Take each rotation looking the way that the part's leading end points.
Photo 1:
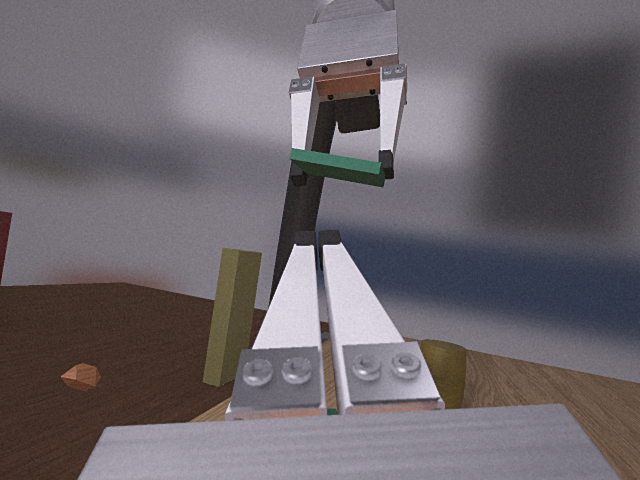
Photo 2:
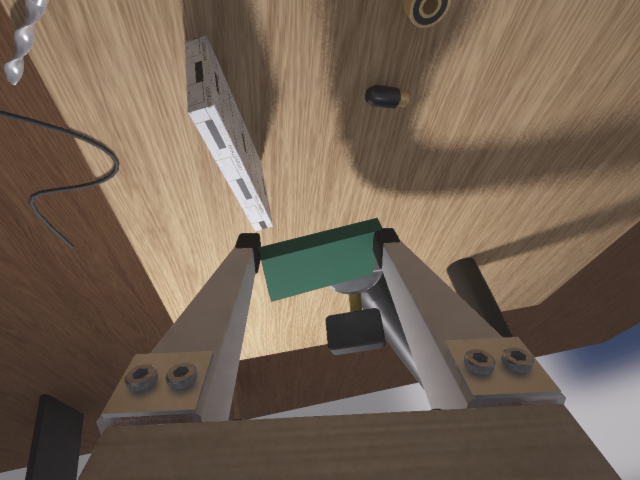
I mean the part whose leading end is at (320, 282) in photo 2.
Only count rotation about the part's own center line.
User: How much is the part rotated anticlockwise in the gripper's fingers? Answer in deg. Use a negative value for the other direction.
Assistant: 14.6

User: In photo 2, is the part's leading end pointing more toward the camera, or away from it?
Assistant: away

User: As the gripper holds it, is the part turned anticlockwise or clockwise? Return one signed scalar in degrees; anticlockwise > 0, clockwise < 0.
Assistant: 14.6
